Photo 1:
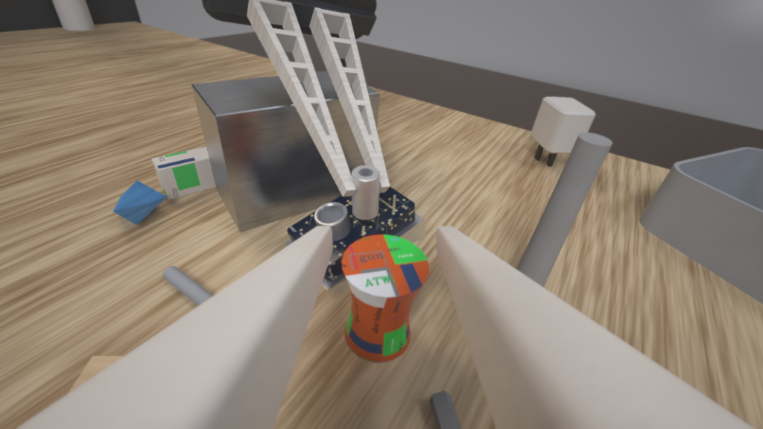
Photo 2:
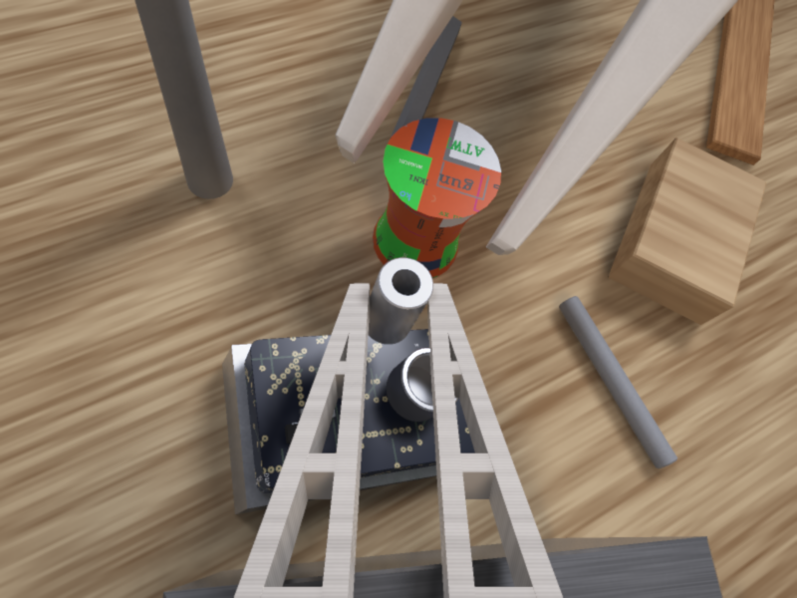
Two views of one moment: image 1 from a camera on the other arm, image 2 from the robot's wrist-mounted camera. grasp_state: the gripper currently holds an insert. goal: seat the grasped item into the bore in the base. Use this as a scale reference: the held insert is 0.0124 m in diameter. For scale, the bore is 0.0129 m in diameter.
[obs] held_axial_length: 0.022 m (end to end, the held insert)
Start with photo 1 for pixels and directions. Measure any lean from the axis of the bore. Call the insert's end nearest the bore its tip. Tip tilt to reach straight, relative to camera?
3° away from the camera.
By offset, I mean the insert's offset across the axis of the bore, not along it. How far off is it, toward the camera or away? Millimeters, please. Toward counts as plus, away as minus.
+8.0 mm
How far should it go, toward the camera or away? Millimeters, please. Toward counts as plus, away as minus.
-8.0 mm
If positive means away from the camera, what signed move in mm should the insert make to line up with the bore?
+8.0 mm
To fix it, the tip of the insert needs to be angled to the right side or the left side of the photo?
It needs to be angled to the right side.
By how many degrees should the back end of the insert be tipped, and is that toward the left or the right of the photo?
8°, toward the left.
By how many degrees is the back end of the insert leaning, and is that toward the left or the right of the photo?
8°, toward the right.
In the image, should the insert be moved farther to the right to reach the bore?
No
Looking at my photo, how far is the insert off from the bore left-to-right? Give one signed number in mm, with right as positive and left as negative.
+16.7 mm
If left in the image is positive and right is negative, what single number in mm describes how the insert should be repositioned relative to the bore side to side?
+16.7 mm
